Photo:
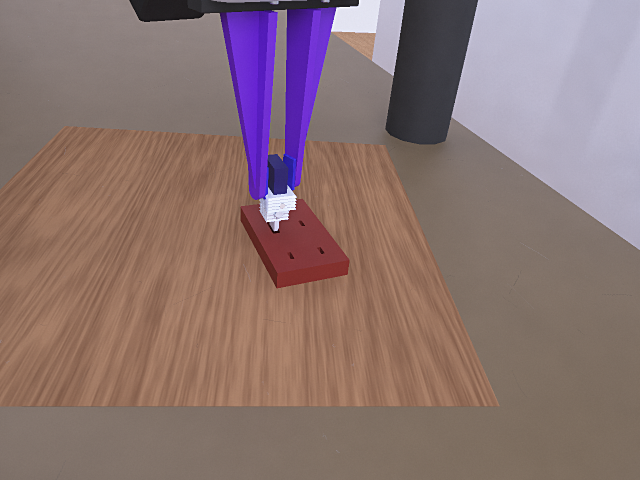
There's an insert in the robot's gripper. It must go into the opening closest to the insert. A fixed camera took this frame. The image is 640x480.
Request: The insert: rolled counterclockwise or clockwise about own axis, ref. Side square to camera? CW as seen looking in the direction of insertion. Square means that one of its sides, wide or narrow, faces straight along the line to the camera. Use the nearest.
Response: Counterclockwise
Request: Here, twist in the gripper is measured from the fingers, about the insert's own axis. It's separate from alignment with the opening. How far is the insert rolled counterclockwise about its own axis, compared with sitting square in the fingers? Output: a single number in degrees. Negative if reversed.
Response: -20
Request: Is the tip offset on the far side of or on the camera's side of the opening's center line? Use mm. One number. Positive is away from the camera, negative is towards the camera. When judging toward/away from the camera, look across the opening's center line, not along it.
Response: -0.3
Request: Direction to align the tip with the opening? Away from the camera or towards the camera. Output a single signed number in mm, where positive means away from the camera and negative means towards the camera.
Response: 0.3
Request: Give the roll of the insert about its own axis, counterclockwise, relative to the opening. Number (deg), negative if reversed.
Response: 0
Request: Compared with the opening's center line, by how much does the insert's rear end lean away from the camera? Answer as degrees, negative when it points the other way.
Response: 0
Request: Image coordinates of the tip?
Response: [273, 227]
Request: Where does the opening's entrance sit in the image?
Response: [273, 227]
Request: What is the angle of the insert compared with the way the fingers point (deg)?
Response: 0°
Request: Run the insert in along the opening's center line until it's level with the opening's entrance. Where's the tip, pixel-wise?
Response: [273, 227]
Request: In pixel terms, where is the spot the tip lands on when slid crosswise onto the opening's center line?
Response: [273, 227]
